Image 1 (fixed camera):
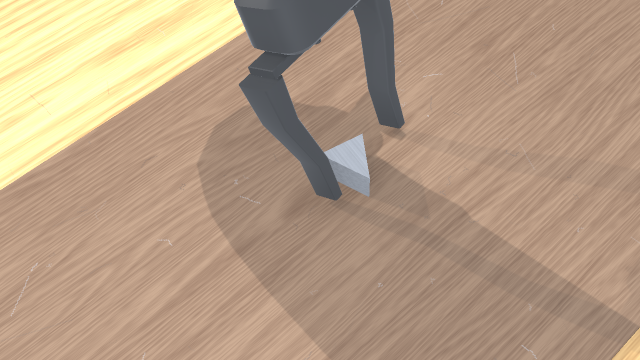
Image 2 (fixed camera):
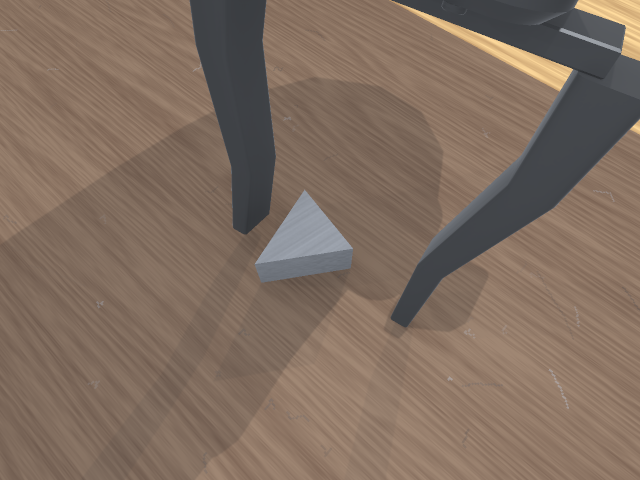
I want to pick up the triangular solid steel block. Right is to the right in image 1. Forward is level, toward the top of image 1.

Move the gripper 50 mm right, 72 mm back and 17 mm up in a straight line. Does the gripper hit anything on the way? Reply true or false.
false
